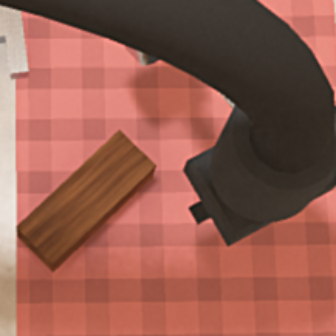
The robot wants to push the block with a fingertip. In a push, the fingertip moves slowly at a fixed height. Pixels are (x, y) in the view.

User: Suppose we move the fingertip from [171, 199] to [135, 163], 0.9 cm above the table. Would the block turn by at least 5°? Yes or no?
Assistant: Yes
